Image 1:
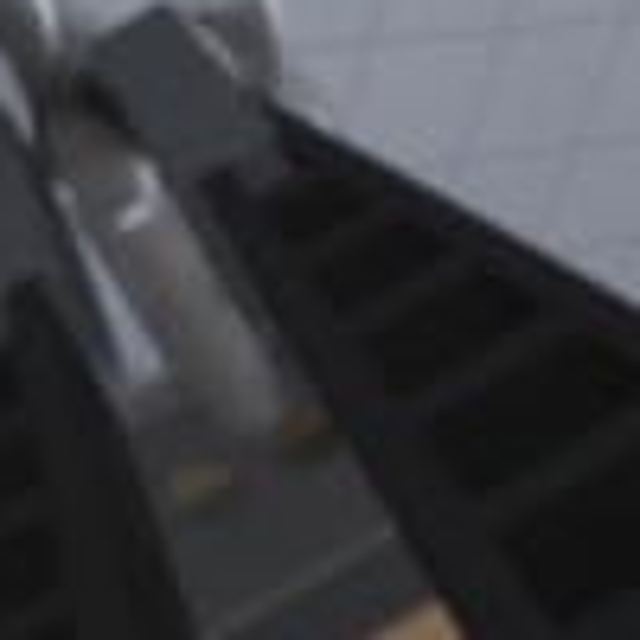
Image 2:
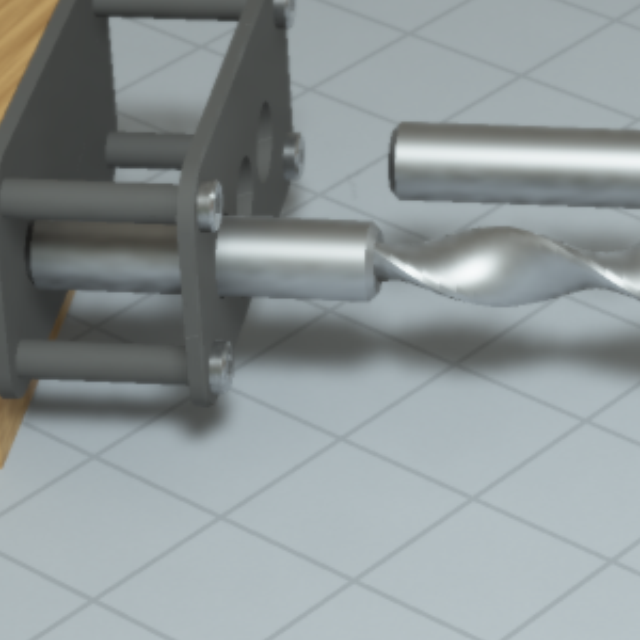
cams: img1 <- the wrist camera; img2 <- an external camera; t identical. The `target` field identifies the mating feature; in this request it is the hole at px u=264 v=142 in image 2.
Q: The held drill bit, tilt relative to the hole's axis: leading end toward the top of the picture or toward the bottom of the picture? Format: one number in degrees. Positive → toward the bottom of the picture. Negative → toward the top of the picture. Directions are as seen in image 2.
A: 0.0

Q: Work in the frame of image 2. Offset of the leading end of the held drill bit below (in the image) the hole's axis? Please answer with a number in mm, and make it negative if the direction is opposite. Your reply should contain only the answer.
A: 2

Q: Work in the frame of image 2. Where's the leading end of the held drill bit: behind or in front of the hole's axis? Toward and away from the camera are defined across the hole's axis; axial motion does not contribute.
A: In front

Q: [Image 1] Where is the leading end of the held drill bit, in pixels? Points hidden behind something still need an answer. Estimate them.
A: (242, 404)

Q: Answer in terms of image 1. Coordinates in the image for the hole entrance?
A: (207, 492)

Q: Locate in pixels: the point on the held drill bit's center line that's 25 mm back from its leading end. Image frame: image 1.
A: (175, 292)

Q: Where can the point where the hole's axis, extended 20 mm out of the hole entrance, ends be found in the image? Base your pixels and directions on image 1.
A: (157, 420)

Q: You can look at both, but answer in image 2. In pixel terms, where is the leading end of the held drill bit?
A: (393, 160)

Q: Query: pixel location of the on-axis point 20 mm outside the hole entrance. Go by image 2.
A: (414, 148)

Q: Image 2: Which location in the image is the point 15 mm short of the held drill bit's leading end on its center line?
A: (508, 164)

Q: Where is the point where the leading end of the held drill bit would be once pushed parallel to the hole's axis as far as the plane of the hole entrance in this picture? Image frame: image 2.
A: (249, 155)

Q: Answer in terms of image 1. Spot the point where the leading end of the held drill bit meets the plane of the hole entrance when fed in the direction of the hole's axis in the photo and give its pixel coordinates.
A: (284, 474)

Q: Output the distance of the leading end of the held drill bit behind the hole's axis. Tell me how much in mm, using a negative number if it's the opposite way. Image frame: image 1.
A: -4

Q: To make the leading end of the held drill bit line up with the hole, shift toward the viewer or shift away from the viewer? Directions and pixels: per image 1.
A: Away

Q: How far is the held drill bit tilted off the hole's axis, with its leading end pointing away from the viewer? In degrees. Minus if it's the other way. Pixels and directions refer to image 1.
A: 0.0
